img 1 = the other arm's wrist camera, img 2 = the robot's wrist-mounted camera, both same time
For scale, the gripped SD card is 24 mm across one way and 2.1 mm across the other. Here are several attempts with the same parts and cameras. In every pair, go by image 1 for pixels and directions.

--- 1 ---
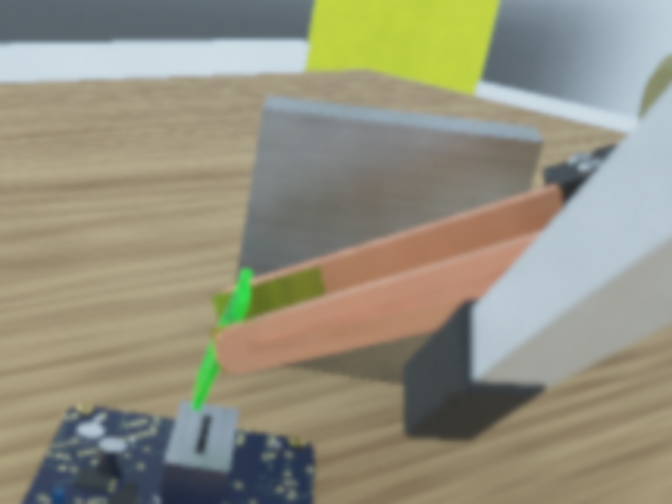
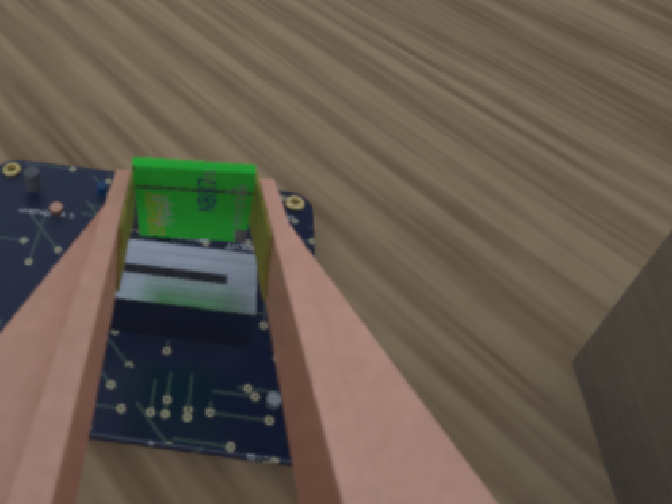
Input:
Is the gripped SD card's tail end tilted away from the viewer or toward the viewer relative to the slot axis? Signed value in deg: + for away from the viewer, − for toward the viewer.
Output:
-2

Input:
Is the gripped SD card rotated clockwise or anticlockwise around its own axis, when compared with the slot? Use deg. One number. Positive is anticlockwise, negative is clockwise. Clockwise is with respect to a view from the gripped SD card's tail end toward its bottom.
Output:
+2

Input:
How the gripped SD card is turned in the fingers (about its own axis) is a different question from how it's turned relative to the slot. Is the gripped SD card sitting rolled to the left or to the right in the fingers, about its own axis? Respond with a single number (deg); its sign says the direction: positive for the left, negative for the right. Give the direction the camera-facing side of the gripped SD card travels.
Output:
+2

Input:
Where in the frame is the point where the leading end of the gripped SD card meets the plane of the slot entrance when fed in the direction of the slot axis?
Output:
[193, 427]

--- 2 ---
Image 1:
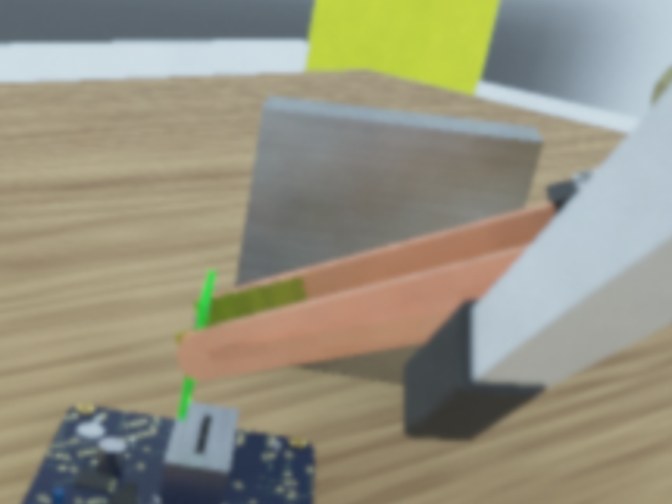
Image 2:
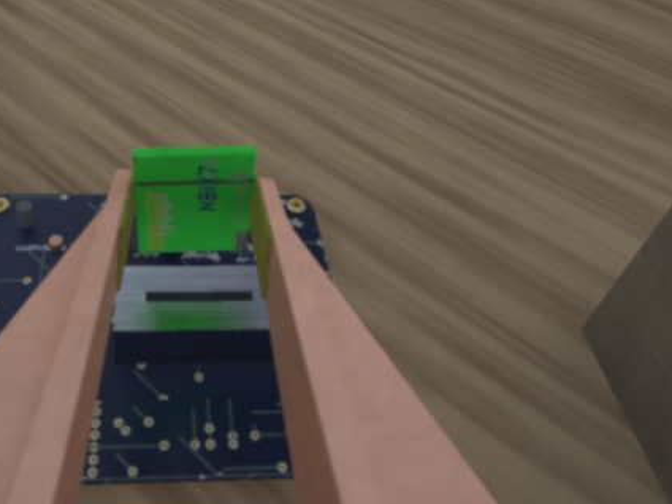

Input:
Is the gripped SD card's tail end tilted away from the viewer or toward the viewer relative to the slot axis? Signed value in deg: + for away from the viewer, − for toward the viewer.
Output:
-3

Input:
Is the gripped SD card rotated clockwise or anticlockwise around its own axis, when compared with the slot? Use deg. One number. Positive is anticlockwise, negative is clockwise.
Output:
0

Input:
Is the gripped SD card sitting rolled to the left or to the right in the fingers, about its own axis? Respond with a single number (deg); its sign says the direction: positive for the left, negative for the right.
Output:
-4

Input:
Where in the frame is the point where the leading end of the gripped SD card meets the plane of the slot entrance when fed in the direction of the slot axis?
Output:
[181, 433]

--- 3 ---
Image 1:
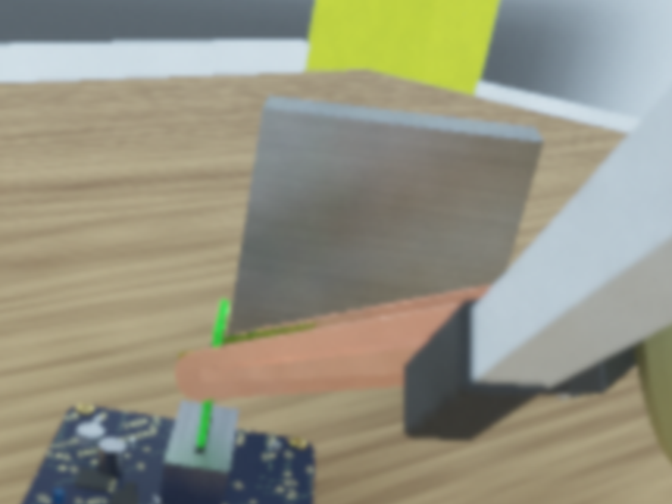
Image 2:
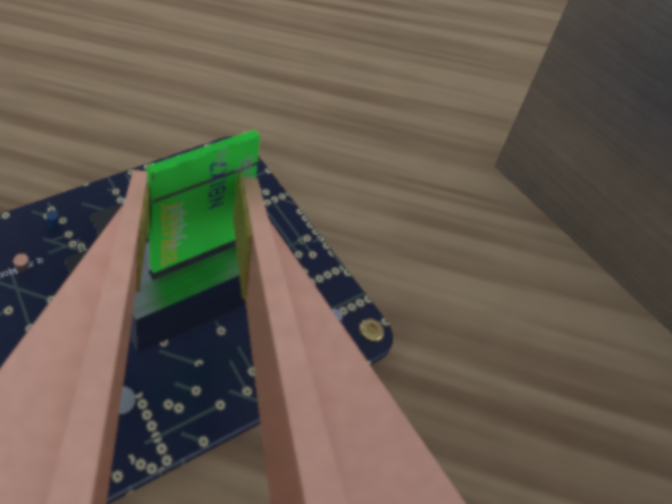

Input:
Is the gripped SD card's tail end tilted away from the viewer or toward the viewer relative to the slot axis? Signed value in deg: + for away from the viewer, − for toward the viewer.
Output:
0

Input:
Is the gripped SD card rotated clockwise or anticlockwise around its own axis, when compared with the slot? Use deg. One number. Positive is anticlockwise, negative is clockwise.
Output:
0

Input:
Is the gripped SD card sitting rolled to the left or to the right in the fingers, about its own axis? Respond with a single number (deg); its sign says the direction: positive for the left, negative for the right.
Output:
-28

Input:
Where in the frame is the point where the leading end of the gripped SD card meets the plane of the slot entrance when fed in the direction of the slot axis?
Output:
[203, 434]

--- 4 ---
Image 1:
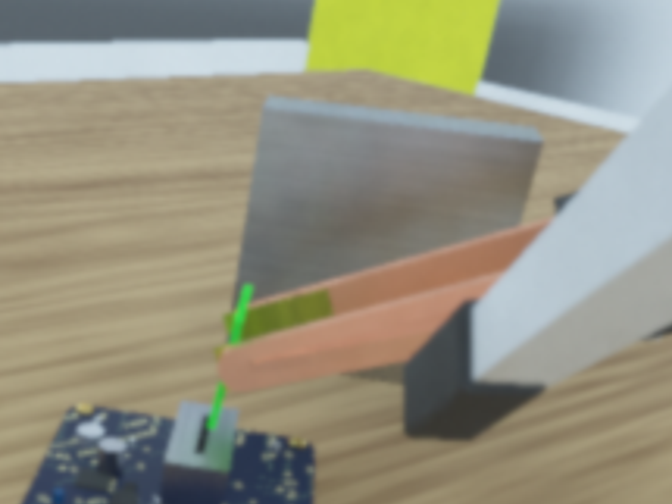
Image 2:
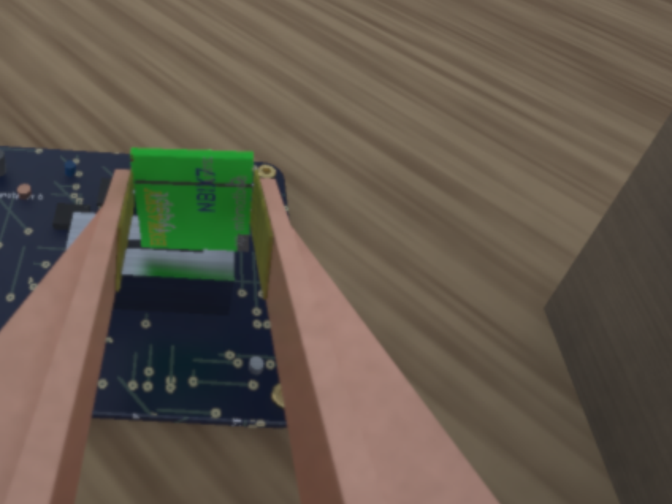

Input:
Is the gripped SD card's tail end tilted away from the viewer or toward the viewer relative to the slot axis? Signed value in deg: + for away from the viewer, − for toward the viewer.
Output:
-5

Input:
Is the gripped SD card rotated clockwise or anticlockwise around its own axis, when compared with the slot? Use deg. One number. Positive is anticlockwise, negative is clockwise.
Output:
-2

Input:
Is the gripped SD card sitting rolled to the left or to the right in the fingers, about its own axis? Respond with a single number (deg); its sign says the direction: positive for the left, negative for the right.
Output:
+2

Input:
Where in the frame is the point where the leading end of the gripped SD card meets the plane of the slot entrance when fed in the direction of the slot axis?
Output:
[215, 419]

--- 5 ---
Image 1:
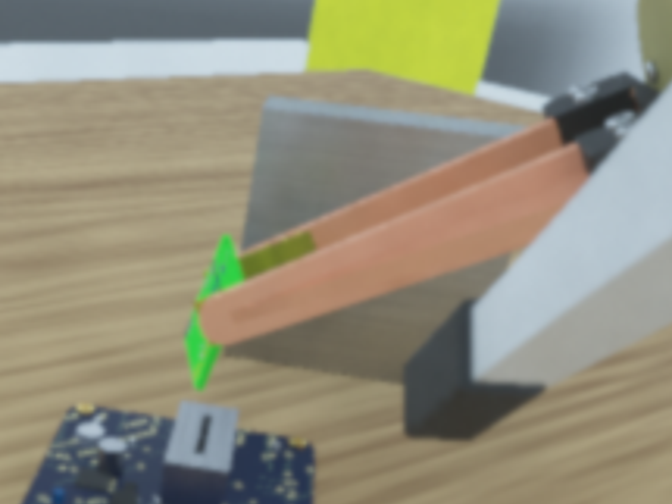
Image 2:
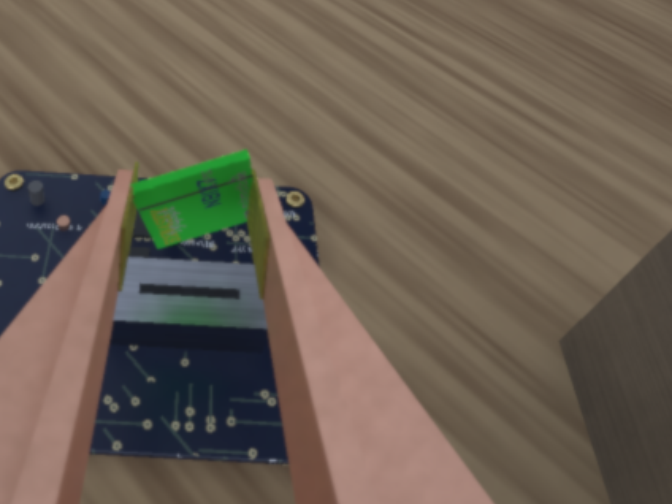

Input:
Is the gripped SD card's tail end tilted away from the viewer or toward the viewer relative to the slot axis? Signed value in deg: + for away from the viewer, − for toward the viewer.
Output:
-11

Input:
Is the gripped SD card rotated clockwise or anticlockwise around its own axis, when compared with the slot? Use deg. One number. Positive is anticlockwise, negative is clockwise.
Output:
+17

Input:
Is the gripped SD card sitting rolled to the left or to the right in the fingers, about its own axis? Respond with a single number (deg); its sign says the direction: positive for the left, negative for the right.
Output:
-18

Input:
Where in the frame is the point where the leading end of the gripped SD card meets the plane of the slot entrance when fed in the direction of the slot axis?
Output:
[183, 426]
